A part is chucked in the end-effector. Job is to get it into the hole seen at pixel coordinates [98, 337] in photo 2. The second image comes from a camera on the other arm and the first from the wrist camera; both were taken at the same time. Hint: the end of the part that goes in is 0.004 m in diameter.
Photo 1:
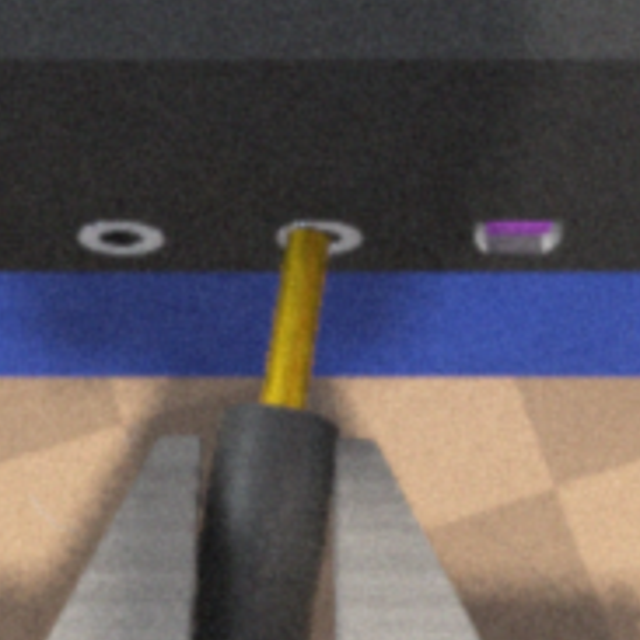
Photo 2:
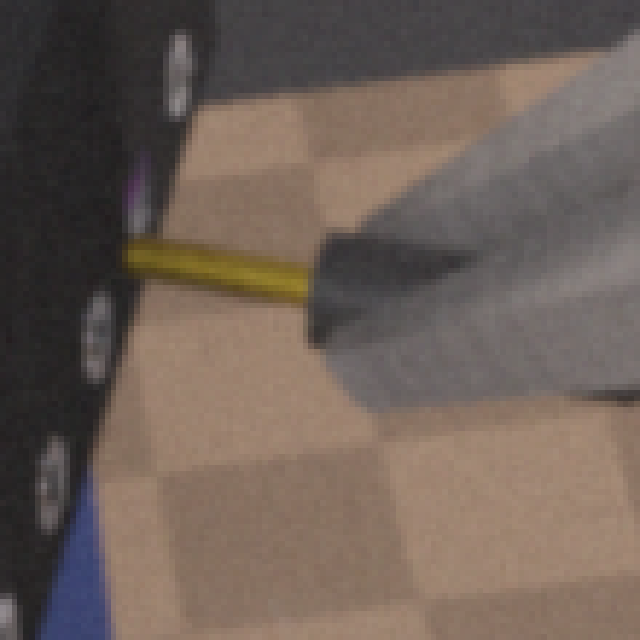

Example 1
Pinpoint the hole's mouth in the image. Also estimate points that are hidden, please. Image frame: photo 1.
[319, 237]
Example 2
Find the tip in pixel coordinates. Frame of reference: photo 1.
[309, 231]
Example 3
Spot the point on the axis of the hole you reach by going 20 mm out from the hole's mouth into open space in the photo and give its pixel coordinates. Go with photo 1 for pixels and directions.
[319, 437]
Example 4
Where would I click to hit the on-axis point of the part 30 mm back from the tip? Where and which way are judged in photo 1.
[258, 559]
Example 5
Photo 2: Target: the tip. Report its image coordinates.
[127, 254]
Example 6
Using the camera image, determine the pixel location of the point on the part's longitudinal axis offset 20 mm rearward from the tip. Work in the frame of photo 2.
[345, 293]
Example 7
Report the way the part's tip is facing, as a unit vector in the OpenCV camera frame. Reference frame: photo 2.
[-0.94, -0.19, 0.29]
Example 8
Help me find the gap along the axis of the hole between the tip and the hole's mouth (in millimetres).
4 mm
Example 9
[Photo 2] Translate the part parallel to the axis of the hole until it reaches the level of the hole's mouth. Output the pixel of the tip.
[85, 251]
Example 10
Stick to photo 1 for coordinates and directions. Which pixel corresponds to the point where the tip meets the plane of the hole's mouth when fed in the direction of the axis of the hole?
[310, 193]
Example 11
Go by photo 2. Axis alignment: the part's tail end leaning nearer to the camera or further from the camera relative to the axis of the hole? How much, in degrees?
Nearer, 5 degrees
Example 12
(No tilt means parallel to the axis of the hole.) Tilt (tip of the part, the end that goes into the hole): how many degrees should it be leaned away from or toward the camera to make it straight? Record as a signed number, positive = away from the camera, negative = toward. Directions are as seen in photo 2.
-5°
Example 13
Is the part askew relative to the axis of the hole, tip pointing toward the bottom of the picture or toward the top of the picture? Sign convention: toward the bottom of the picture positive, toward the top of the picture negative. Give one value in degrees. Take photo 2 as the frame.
-6
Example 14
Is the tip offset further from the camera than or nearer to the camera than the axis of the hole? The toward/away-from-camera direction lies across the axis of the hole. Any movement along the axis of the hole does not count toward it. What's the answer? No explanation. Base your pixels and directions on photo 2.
Nearer
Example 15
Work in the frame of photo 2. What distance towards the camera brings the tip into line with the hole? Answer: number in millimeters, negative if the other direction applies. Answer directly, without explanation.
-8
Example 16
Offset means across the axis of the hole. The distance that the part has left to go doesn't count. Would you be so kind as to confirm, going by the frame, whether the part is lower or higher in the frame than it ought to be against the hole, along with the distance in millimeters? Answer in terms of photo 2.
Higher, 8 mm
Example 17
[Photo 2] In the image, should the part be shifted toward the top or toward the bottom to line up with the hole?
Toward the bottom
